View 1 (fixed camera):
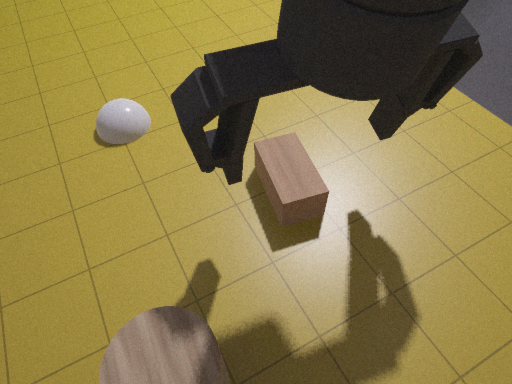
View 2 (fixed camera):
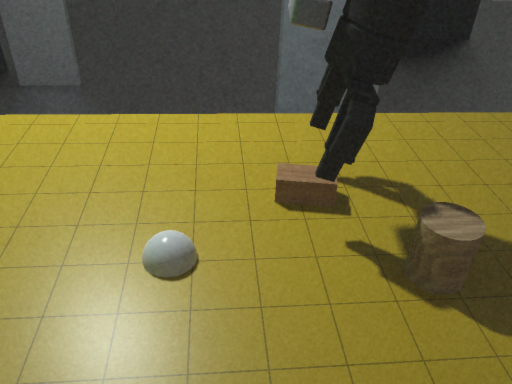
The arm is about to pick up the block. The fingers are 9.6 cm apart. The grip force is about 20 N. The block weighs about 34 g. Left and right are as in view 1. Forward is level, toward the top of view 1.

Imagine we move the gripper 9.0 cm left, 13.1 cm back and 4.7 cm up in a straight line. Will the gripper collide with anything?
No.
